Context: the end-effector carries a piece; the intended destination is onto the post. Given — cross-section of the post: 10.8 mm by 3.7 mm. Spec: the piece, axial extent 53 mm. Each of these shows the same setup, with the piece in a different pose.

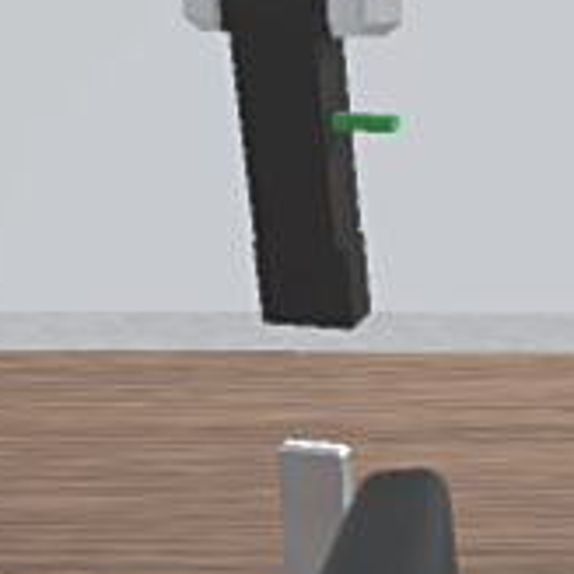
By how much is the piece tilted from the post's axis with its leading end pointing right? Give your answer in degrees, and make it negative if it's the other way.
3
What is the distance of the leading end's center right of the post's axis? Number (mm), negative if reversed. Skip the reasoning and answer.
1.7

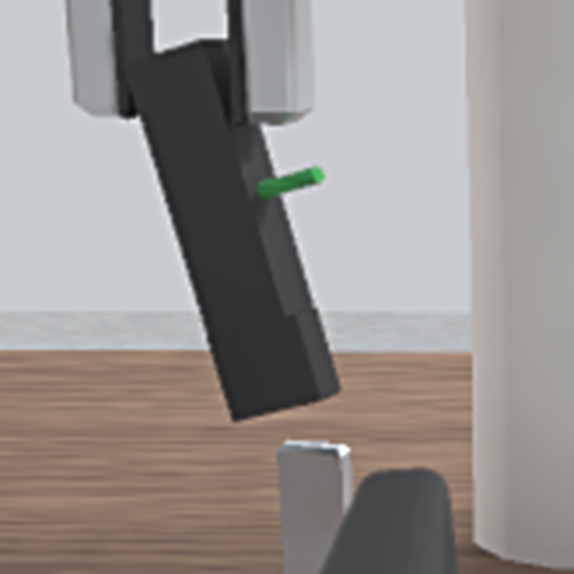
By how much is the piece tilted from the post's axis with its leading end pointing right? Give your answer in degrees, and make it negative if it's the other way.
13
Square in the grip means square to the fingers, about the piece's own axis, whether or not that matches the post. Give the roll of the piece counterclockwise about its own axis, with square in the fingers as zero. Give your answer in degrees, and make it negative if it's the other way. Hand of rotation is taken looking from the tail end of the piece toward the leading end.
-1
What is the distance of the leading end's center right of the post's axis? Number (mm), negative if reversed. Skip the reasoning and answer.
-3.5

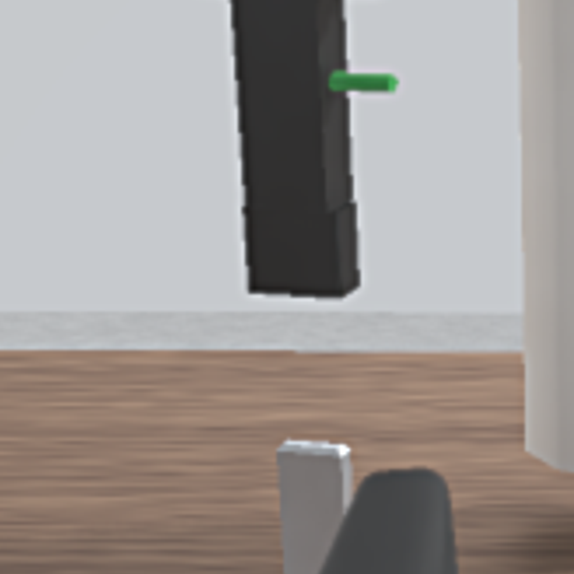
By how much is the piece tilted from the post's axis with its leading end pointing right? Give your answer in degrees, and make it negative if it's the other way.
0
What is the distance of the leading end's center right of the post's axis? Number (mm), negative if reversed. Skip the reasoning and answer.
0.0

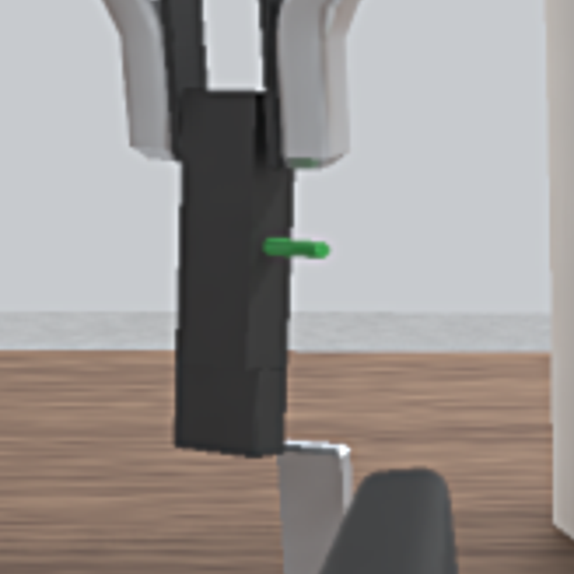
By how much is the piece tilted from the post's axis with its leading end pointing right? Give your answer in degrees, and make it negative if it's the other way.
-6
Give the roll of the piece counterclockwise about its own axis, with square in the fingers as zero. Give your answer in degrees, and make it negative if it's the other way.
-8
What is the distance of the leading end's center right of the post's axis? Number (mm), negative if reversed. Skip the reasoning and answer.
-12.8

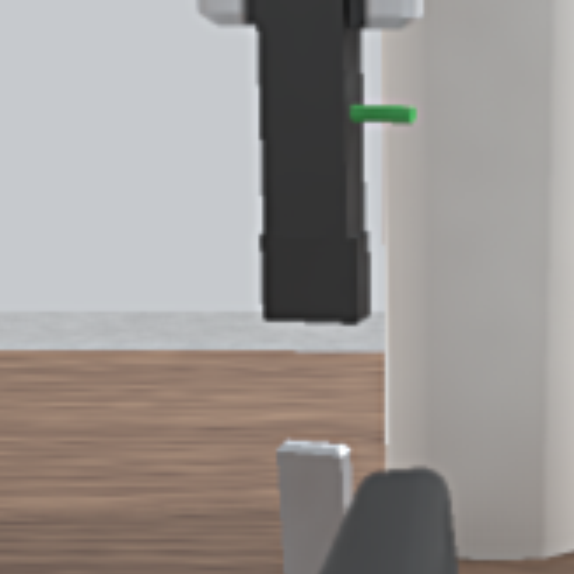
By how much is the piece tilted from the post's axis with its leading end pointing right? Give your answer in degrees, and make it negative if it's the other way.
-2
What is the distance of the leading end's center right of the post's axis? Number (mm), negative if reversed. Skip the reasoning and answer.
1.7
